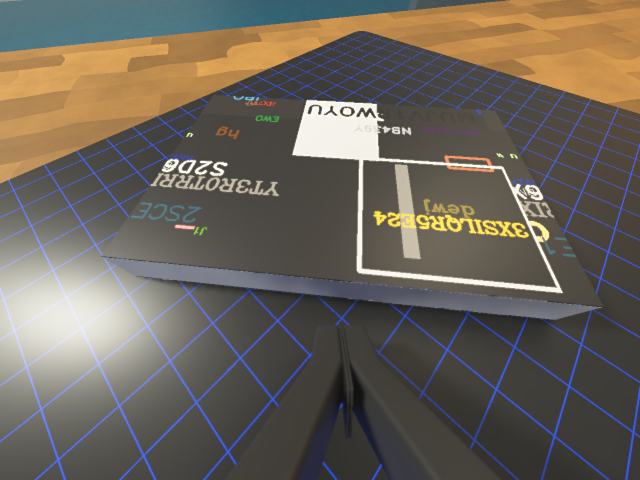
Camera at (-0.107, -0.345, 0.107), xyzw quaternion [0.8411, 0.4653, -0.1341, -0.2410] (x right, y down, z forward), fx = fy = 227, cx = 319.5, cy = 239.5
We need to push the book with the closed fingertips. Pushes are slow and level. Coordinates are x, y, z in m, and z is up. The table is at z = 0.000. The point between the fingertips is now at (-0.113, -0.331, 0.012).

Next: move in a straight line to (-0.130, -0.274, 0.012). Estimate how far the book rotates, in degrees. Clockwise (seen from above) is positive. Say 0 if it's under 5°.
-17
